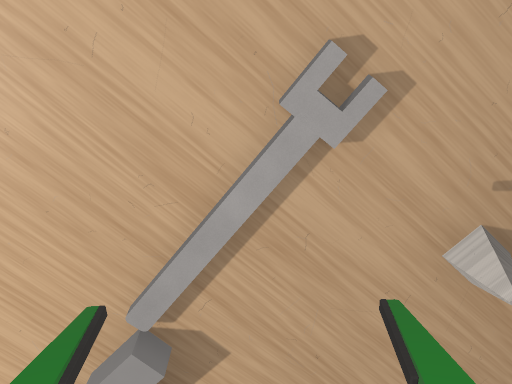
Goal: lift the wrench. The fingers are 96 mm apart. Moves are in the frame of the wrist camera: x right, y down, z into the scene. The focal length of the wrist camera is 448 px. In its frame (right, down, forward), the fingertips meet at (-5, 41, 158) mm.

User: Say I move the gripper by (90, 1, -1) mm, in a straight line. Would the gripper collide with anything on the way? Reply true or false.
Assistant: false
